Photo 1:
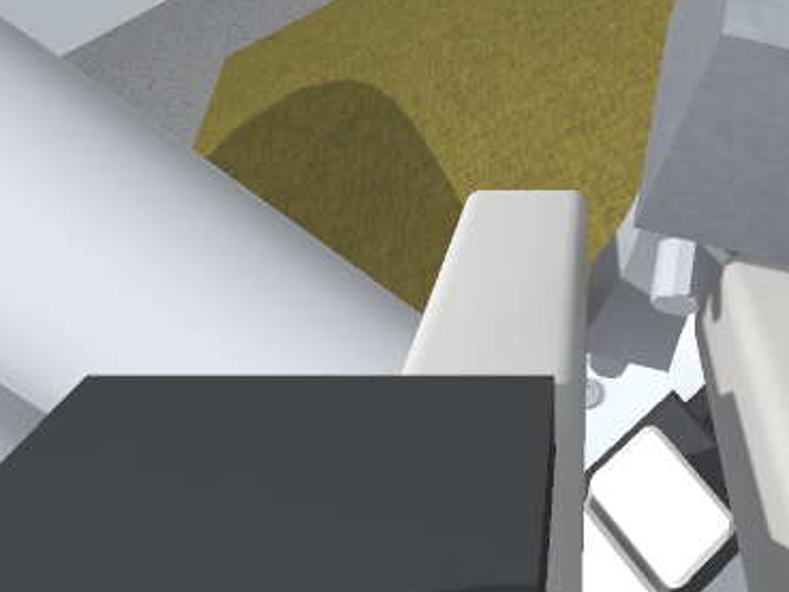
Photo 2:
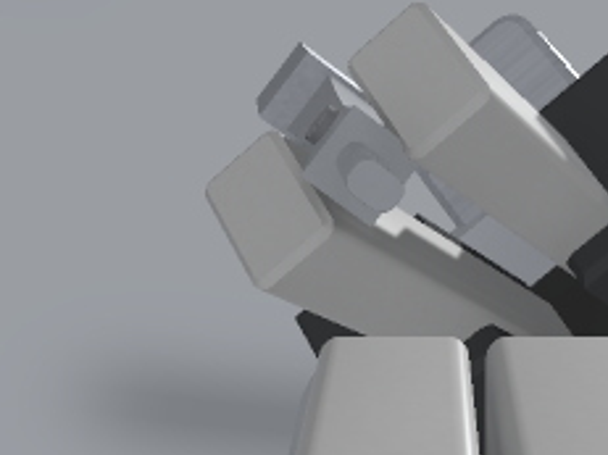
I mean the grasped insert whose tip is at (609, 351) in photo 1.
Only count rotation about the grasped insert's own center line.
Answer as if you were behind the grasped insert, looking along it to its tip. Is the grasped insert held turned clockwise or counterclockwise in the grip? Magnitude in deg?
10° clockwise
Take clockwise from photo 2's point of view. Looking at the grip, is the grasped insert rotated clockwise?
no
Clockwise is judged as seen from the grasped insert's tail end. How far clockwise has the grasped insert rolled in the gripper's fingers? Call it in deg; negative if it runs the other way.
+10
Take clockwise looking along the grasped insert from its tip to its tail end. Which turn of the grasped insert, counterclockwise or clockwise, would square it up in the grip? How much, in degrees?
10° clockwise
